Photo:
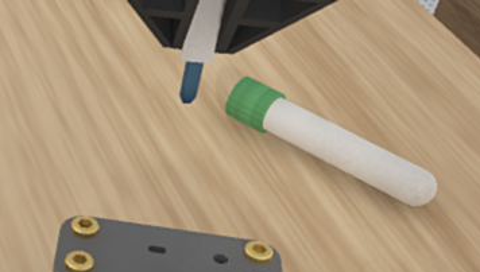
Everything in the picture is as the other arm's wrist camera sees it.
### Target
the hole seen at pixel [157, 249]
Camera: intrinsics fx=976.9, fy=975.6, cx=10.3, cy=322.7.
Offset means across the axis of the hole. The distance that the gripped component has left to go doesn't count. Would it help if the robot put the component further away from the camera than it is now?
No
